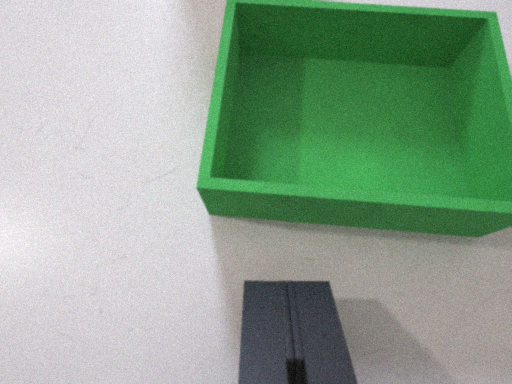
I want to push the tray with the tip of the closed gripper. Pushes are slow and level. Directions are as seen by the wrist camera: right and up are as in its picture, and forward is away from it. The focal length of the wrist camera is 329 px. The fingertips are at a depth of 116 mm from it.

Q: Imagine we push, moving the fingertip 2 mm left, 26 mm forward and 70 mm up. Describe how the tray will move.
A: It slides, and turns clockwise by about 25° (seen from above).
